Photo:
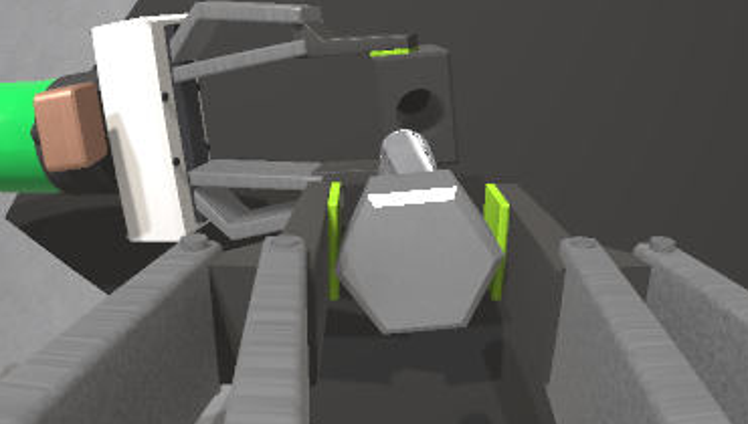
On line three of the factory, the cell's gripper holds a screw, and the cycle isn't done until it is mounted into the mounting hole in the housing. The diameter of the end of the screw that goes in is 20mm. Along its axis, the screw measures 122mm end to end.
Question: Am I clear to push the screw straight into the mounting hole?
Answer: No. Shift the screw 8.3 mm right and 11.7 mm up in the image. Then slide it straight in.
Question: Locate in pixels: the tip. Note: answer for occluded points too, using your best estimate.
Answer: (404, 153)
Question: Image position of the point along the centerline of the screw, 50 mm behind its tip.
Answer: (408, 184)
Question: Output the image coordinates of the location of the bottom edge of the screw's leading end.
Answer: (404, 176)
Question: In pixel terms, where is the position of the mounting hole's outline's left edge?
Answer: (396, 113)
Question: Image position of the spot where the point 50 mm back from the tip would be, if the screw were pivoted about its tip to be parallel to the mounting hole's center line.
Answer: (413, 186)
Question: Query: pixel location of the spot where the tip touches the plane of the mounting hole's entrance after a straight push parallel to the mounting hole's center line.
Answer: (401, 140)
